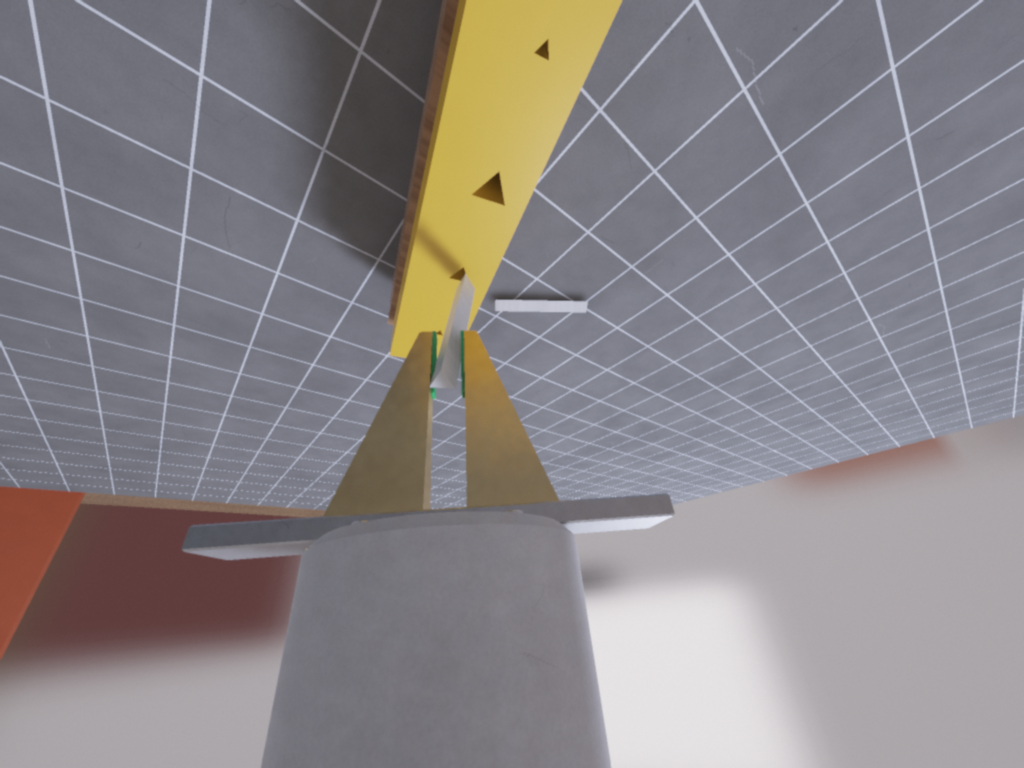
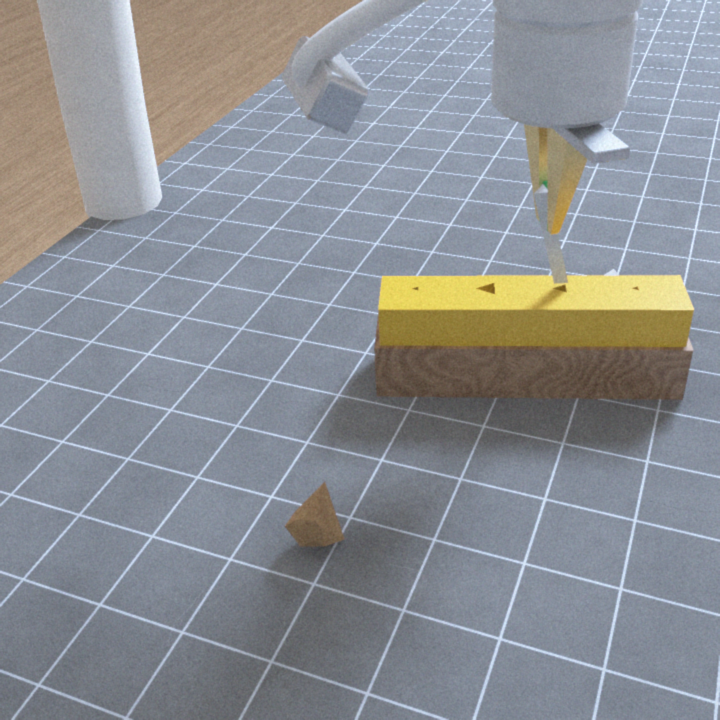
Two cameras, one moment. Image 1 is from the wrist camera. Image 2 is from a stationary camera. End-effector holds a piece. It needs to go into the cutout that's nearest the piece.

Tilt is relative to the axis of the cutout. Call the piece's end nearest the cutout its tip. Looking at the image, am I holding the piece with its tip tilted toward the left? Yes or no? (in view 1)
No

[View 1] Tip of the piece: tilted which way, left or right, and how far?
7° to the right

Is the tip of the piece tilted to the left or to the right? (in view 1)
The tip is tilted to the right.

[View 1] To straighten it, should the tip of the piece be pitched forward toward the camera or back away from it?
The tip should be pitched forward toward the camera.

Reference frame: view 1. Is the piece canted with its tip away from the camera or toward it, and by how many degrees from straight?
Tip away from the camera, 17°

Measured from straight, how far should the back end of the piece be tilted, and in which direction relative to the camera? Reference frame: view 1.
17°, away from the camera

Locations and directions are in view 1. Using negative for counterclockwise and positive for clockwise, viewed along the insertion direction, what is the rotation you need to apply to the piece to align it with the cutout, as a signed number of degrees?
+18°

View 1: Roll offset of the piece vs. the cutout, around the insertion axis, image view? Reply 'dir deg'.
ccw 18

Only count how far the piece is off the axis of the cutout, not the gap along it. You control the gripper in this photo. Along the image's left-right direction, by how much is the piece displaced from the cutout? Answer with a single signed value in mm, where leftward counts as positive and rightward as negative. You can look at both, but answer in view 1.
-2 mm
